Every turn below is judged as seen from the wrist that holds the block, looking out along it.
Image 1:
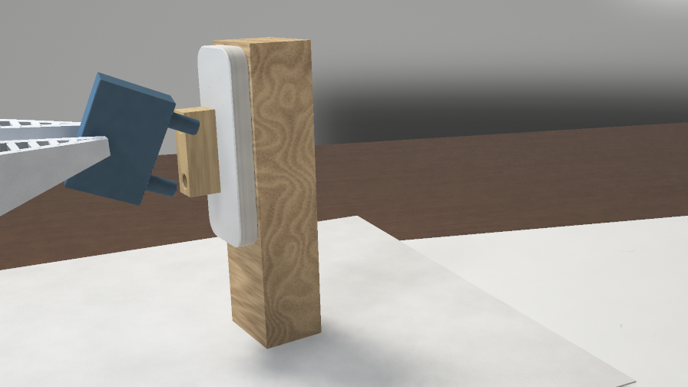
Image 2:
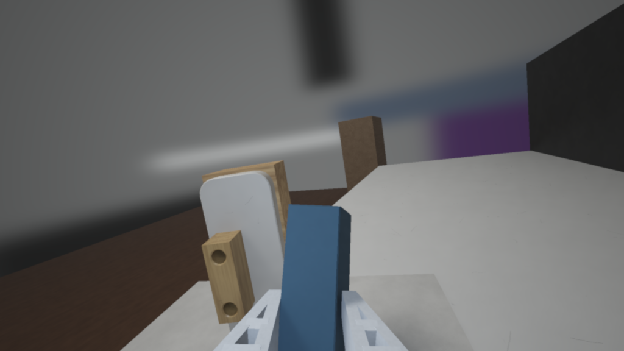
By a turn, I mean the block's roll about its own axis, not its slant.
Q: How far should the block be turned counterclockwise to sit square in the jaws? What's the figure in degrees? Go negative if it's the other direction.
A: +3
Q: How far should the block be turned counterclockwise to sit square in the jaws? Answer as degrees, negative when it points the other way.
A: +3
